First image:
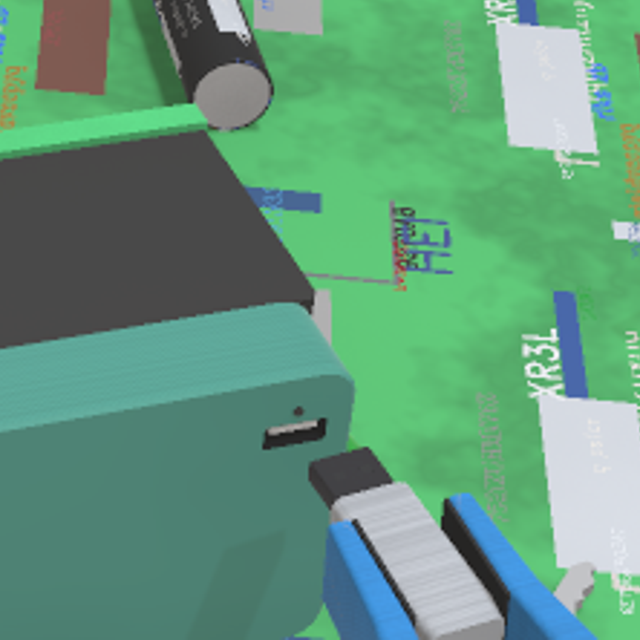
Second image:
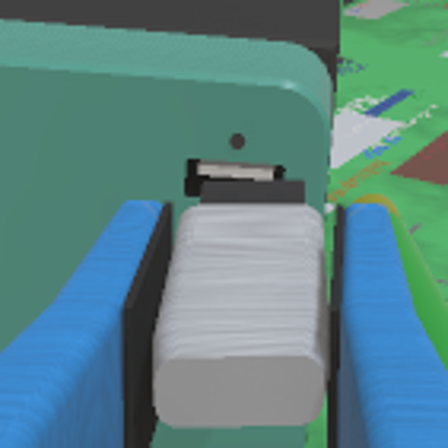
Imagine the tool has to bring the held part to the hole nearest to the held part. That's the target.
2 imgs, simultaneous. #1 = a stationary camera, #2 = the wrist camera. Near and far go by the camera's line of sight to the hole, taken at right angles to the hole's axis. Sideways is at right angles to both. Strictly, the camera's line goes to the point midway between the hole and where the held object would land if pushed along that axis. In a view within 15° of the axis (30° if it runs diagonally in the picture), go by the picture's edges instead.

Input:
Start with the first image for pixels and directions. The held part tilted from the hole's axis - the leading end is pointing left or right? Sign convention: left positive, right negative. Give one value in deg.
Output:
2
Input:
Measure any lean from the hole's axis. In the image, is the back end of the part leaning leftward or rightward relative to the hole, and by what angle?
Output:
Rightward, 2°
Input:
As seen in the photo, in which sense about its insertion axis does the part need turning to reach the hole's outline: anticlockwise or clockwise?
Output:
clockwise
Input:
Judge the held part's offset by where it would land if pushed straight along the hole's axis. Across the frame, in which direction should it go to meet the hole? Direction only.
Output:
left
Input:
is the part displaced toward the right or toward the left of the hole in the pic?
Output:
toward the right
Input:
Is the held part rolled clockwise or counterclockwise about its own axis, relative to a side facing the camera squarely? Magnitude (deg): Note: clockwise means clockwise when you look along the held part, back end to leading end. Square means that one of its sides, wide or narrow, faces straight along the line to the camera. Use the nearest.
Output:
30° clockwise
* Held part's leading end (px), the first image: (338, 462)
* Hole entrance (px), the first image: (294, 433)
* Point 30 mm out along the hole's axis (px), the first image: (363, 540)
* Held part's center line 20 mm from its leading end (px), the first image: (388, 532)
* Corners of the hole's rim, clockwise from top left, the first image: (264, 428), (327, 417), (324, 439), (261, 450)
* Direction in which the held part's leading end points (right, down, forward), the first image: [-0.38, -0.46, 0.80]
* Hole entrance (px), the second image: (234, 181)
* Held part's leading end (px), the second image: (253, 197)
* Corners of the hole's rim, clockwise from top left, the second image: (186, 158), (285, 165), (282, 203), (183, 196)
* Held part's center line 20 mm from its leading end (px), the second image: (249, 261)
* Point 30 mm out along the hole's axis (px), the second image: (213, 274)
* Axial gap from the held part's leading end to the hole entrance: 11.9 mm
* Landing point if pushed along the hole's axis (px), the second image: (259, 165)
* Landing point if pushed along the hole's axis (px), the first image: (311, 421)
